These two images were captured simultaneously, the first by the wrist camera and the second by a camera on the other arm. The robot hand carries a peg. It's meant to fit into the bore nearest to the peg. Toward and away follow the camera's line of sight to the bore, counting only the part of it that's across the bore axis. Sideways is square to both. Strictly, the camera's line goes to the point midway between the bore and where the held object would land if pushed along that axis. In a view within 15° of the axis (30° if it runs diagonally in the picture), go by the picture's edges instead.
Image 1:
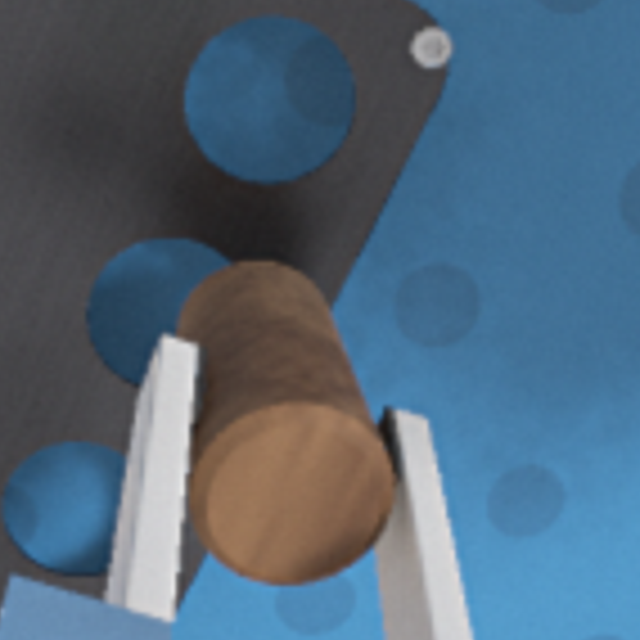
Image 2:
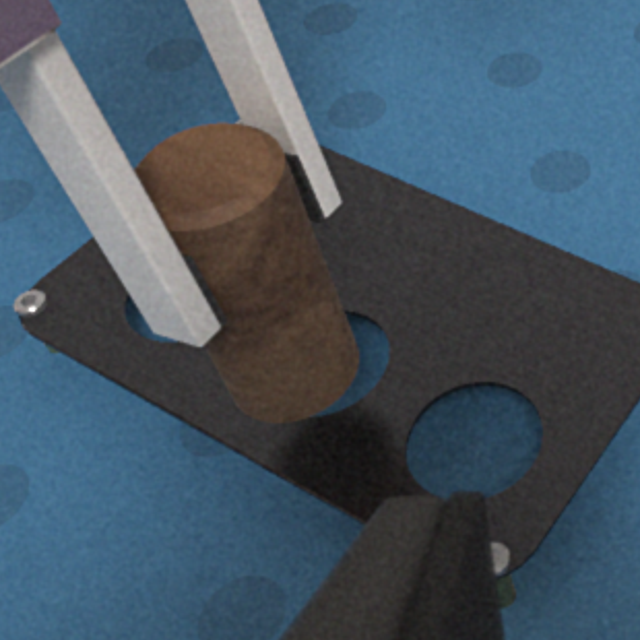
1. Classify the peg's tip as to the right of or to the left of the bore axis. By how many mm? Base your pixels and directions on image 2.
left, 5.7 mm
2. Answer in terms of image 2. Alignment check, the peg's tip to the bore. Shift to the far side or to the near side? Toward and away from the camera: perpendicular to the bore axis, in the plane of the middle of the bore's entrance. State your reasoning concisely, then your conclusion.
Image 2: leading end at (297, 374), bore at (324, 361)
Image 1: leading end at (253, 331), bore at (168, 316)
Let g be the gap along the axis, d the offset away from image 2's camera, and s the offset to the right in image 2
s ≈ -5.7 mm
In image 2 it looks -0.4 mm out along the axis: 0.64 g + 0.77 d + 0.01 s = -0.4
In image 1 it looks 13.6 mm across the axis (right is positive): -0.84 d - 0.54 s = 13.6
Solving: g = 14.5 mm, d = -12.5 mm
Answer: far side
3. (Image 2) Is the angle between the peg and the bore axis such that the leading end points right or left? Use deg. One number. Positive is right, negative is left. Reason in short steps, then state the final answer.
Leading end at (297, 374)
50 mm back along its center line: (221, 206)
If it were straight, that would be at (221, 206)
The difference has a component of 0.0 px left
At about 6.34 px/mm, that's 0.0 / 6.34 = 0.0 mm
Its rear end leans asin(0.0 / 50) = 0° that way
Answer: 0
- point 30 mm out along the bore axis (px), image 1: (173, 384)
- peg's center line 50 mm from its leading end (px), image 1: (286, 469)
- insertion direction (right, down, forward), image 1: [-0.10, -0.37, 0.92]
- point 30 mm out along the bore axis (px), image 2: (287, 274)
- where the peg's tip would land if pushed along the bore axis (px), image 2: (316, 414)
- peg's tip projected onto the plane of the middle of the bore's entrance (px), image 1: (246, 301)
